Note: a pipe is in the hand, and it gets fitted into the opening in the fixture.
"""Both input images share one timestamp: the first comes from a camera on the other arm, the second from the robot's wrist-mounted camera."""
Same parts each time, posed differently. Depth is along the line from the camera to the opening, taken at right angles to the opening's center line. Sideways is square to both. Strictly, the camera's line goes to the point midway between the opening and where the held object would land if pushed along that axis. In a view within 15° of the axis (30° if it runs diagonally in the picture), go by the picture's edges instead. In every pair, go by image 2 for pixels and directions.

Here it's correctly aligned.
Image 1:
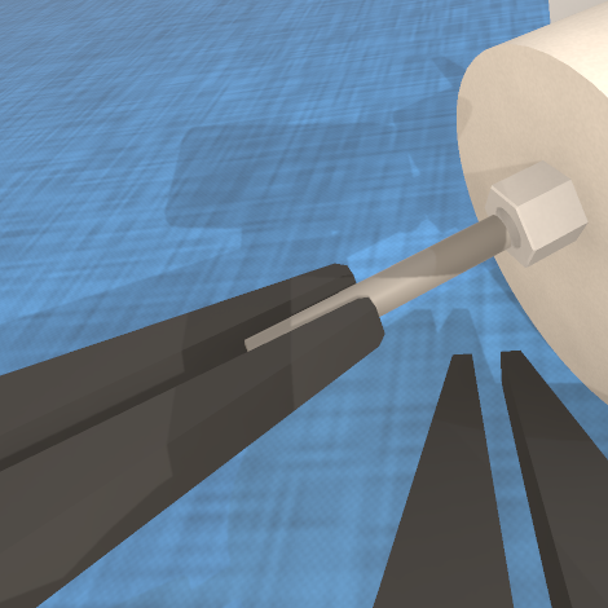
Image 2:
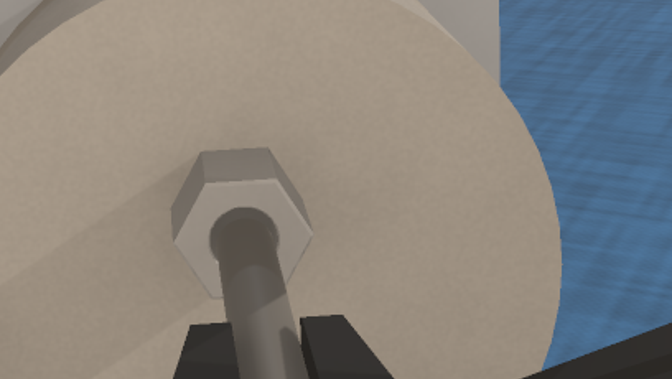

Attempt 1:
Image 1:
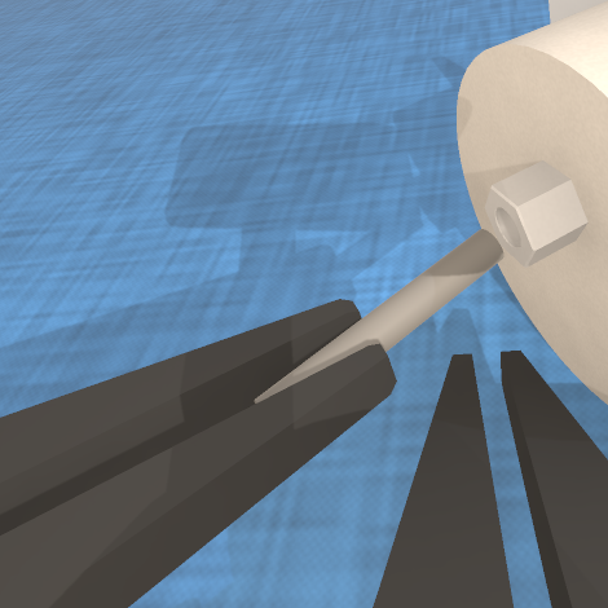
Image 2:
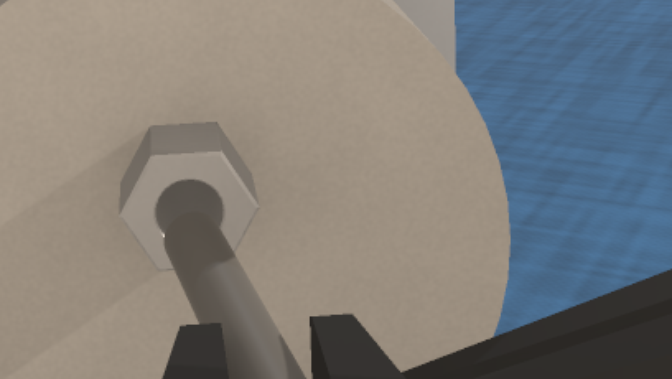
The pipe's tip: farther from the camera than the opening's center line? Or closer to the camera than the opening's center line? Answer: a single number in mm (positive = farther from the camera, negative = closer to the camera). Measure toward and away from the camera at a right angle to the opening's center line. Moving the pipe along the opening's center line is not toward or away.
1.7

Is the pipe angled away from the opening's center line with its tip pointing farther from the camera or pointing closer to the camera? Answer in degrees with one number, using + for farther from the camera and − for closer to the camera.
-3

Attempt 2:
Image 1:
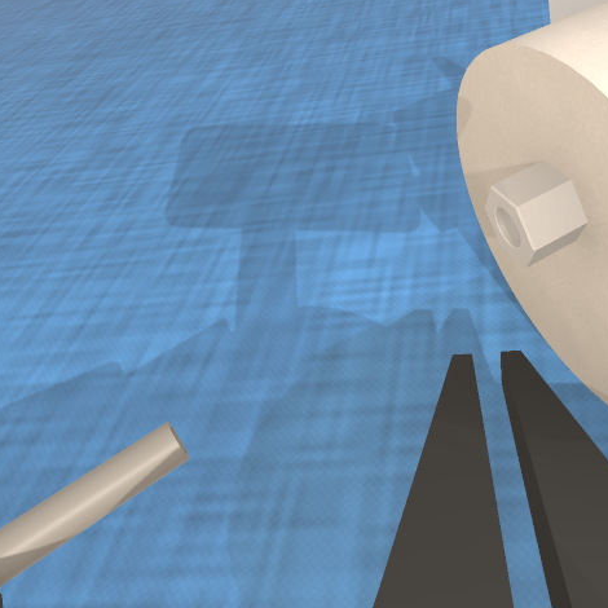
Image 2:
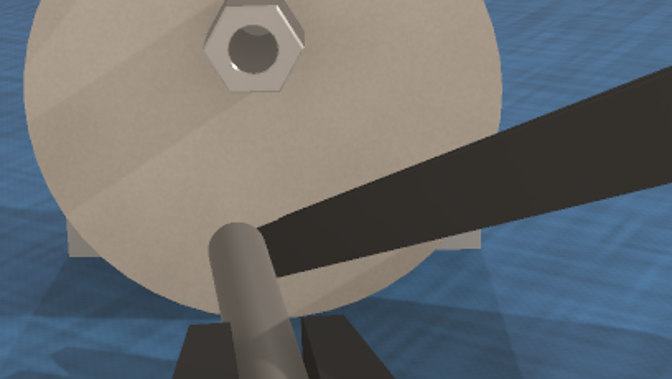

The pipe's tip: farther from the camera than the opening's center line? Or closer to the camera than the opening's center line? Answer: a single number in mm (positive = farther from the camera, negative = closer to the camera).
8.0

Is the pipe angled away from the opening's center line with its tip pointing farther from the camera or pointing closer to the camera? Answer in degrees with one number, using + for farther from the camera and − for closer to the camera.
2

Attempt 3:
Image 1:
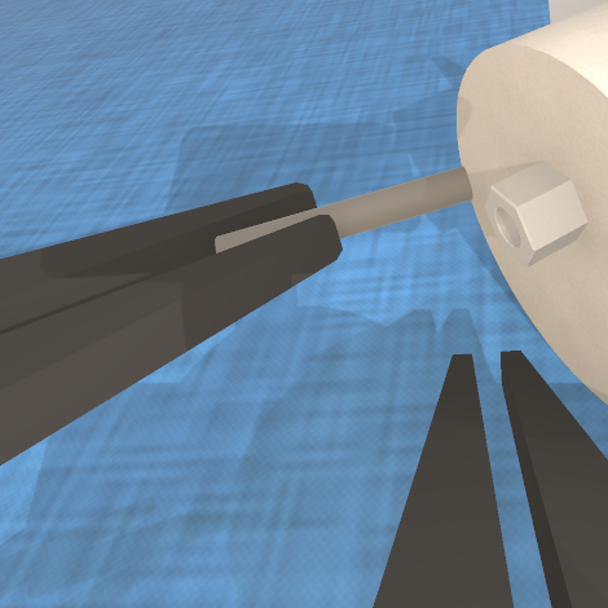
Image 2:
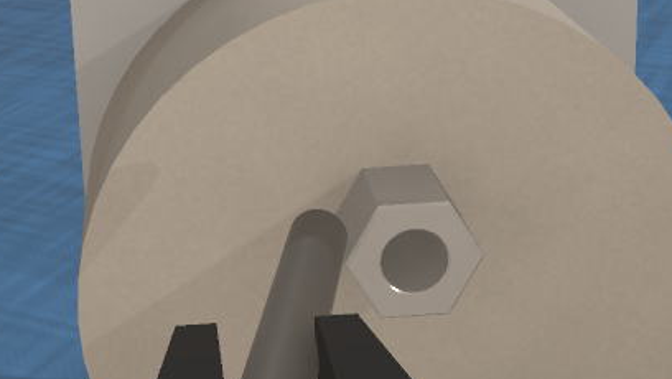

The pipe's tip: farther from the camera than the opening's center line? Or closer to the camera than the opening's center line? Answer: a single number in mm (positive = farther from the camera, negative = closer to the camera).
-8.0

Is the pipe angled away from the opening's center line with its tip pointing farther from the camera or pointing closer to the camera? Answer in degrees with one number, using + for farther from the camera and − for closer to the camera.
5

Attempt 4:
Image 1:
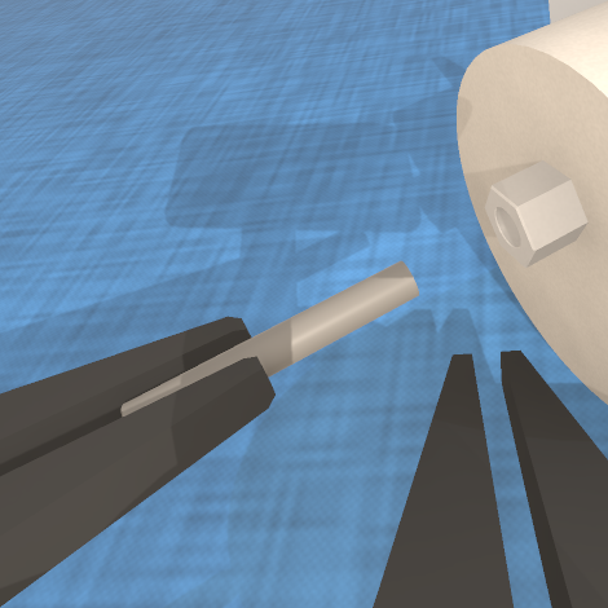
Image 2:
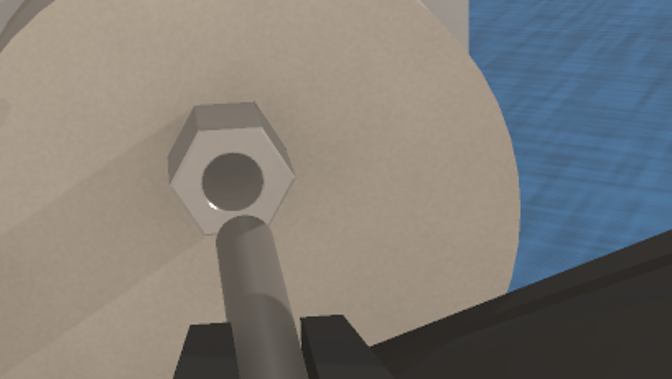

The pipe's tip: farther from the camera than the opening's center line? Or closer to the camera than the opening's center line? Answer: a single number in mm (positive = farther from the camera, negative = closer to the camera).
-0.1

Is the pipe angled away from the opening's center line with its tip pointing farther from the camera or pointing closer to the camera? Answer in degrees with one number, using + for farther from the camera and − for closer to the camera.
-1
